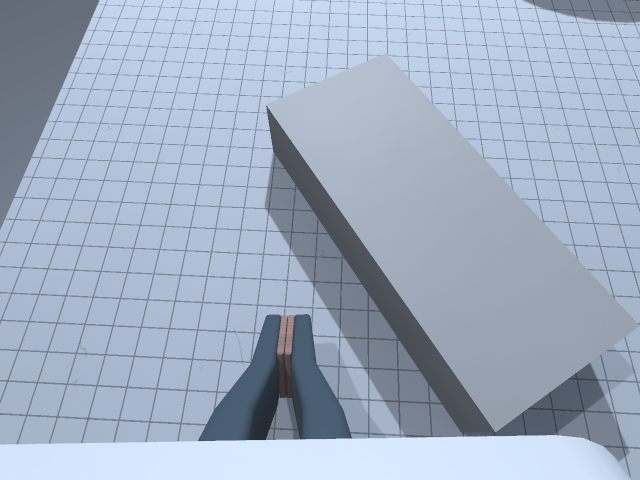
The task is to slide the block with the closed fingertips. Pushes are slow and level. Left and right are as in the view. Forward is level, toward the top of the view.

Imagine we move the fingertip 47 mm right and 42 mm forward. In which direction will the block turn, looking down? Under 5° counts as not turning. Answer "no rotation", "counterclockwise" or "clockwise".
no rotation

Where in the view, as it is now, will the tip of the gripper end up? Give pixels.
(406, 233)
